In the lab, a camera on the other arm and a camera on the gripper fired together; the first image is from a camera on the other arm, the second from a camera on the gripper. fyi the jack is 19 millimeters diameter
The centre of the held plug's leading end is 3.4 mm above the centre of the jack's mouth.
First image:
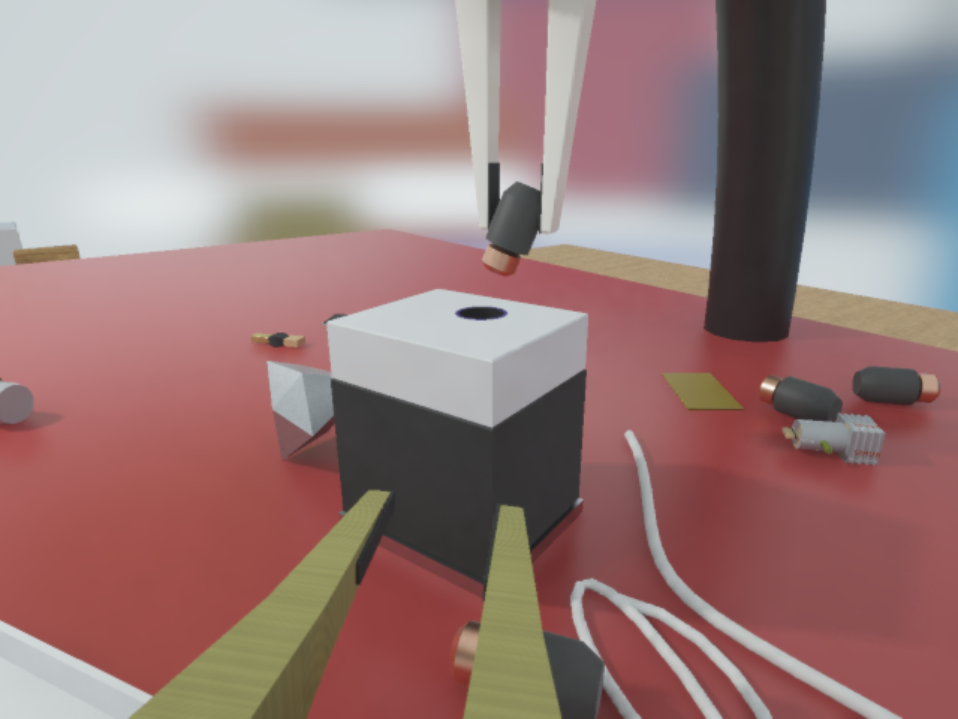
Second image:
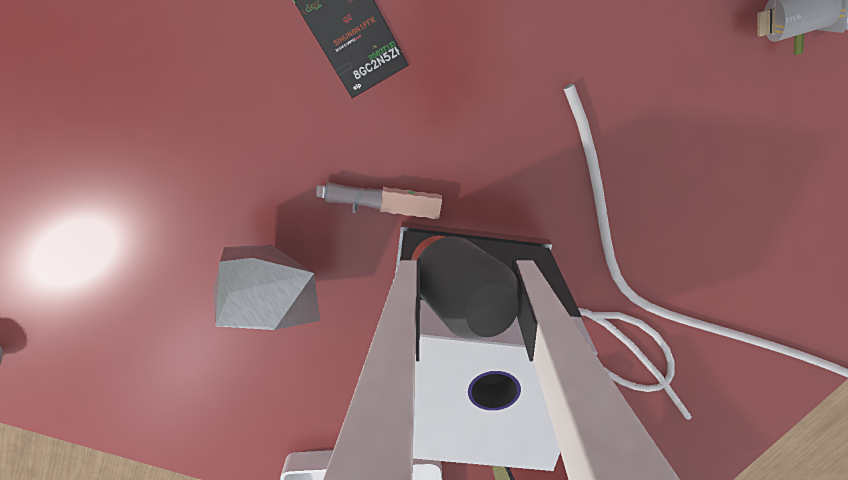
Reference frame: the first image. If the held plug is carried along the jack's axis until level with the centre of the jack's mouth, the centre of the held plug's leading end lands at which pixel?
[496, 277]
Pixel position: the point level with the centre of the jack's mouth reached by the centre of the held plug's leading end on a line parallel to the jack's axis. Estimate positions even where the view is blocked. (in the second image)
[433, 254]
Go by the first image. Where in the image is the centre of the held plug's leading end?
[496, 271]
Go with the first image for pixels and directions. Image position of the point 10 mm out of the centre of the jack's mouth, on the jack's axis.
[481, 289]
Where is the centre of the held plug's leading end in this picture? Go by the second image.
[433, 259]
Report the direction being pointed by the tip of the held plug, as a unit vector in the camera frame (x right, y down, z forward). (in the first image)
[-0.37, 0.87, 0.32]
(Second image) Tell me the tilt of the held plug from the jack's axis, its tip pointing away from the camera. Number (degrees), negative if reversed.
8.5
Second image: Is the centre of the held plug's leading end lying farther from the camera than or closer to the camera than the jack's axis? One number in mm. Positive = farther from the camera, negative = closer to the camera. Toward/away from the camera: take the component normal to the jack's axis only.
-67
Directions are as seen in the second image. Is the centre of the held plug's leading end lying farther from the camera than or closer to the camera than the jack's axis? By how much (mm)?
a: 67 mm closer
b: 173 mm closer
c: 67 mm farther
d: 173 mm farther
a
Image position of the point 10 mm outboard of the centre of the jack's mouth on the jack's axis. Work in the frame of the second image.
[497, 409]
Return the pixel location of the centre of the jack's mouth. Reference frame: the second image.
[494, 391]
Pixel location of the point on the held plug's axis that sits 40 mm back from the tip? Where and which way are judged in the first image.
[526, 197]
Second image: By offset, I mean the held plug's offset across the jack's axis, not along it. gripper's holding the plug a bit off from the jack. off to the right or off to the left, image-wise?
to the left
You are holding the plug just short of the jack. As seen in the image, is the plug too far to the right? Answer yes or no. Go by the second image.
No
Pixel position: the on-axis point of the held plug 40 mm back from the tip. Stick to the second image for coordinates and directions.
[483, 302]
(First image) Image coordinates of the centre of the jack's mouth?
[481, 313]
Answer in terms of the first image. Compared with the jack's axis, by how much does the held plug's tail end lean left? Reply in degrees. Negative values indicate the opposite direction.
-21.9
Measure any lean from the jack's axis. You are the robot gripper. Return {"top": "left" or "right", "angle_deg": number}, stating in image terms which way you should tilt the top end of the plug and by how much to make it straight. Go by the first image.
{"top": "left", "angle_deg": 21.9}
